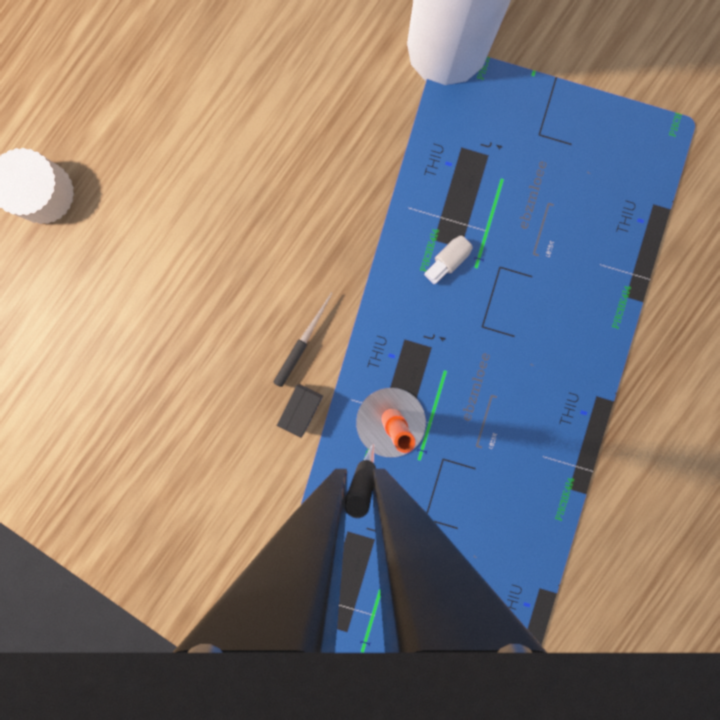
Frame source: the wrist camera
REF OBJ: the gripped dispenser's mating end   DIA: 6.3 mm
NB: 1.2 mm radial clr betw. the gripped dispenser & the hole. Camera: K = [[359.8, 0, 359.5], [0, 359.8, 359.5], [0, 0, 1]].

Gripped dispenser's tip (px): (373,444)
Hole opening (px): (404,442)
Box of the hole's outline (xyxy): [397, 434, 412, 449]
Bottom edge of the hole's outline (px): (404,449)
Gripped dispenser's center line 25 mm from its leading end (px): (370,456)
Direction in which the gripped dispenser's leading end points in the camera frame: [0.10, 0.00, 0.99]
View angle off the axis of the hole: 14.6 degrees
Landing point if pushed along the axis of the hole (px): (373,443)
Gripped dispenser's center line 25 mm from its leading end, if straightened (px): (375,456)
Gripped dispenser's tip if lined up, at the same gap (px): (405,443)
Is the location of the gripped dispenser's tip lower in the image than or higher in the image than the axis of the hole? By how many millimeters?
0.8 mm lower
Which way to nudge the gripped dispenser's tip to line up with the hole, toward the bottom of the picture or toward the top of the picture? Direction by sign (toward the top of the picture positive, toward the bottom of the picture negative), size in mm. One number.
0.8
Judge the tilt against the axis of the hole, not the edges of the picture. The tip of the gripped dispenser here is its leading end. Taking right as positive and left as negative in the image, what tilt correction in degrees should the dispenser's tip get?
-5.8°
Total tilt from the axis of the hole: 5.8 degrees
